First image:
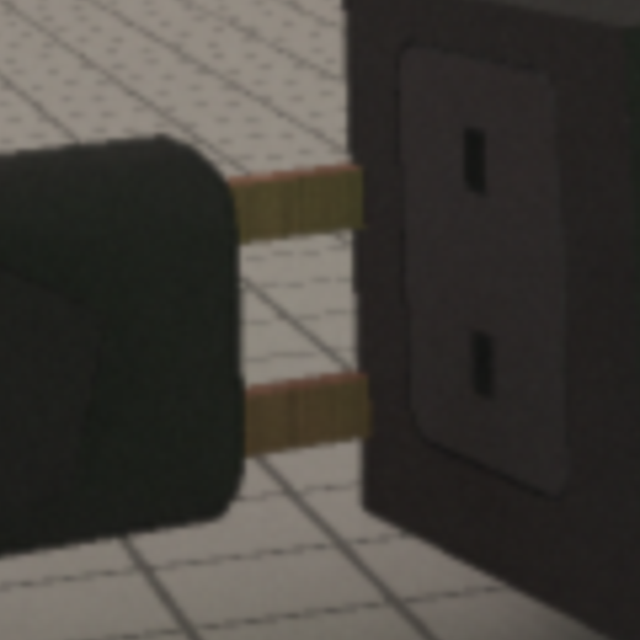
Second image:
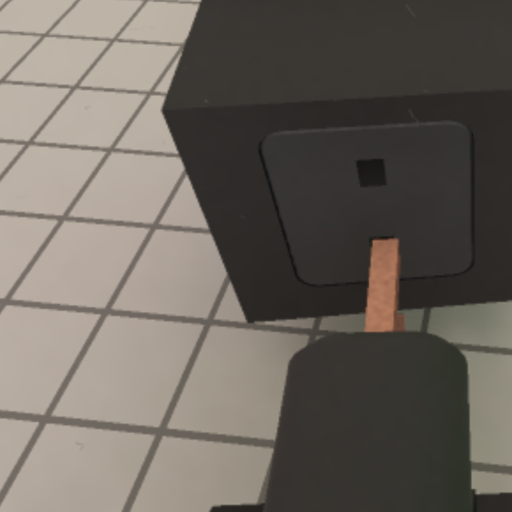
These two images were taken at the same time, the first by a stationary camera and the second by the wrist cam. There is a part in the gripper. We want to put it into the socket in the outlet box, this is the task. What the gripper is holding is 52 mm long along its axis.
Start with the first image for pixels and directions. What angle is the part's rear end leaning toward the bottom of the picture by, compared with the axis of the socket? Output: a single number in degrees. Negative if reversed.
-1
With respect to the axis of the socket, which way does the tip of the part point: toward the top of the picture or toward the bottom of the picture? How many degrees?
1 degree down
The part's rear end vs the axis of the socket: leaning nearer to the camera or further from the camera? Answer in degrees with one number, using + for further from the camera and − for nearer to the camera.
3
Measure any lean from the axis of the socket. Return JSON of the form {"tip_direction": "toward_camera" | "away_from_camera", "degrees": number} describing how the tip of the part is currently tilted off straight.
{"tip_direction": "toward_camera", "degrees": 3}
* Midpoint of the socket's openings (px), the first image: (478, 262)
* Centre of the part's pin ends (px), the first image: (362, 299)
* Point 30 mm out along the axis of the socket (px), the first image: (227, 301)
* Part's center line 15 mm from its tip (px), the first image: (231, 318)
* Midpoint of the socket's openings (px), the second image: (377, 212)
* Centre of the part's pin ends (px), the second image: (390, 287)
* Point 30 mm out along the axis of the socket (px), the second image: (374, 364)
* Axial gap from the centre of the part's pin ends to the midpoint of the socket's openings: 15.4 mm
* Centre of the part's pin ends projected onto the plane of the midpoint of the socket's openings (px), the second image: (391, 216)
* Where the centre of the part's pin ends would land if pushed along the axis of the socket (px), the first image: (490, 279)
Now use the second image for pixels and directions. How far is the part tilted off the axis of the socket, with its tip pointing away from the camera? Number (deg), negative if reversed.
0
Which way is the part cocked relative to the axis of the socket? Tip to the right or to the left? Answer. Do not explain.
Right
